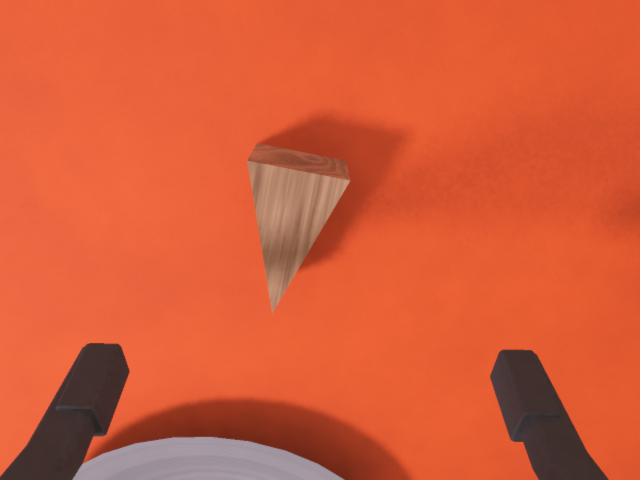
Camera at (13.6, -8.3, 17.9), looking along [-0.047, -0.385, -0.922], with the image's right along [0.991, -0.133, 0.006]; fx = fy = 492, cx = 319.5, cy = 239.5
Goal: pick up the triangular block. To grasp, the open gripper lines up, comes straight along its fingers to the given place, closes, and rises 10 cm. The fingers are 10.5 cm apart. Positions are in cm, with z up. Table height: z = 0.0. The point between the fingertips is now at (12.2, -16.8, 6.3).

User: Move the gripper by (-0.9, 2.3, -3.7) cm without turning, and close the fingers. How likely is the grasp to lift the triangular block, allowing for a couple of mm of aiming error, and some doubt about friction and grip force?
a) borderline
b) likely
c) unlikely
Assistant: a

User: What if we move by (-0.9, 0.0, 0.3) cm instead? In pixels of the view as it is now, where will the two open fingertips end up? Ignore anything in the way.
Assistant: (89, 369) and (464, 374)

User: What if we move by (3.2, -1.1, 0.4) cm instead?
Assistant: (242, 384) and (611, 389)

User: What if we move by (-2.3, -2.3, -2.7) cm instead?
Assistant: (108, 373) and (402, 377)

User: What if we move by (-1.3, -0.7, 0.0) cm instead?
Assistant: (88, 382) and (447, 387)

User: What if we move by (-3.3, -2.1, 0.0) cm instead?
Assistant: (38, 426) and (383, 430)

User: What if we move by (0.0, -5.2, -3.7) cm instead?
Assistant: (197, 408) and (462, 411)

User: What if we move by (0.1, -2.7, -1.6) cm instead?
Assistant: (169, 396) and (481, 400)

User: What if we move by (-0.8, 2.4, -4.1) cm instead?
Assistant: (128, 231) and (432, 236)
